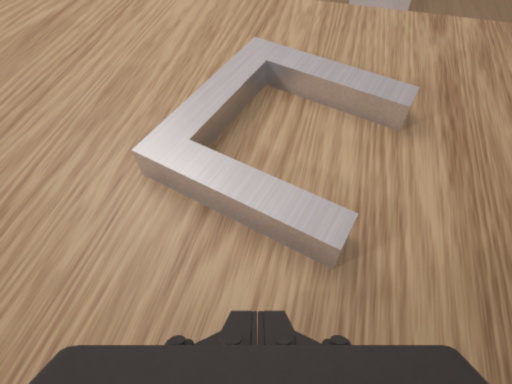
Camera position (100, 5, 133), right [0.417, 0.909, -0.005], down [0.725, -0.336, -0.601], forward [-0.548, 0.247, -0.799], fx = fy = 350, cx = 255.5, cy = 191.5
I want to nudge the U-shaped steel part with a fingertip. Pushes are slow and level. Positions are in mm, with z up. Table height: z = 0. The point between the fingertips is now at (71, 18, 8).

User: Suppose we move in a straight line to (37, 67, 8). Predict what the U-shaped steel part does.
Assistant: It slides, and turns counterclockwise by about 15° (seen from above).

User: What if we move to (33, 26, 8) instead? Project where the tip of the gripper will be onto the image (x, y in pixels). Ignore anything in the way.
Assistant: (236, 239)

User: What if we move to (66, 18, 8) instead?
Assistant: (252, 324)

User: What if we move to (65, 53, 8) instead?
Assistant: (336, 280)
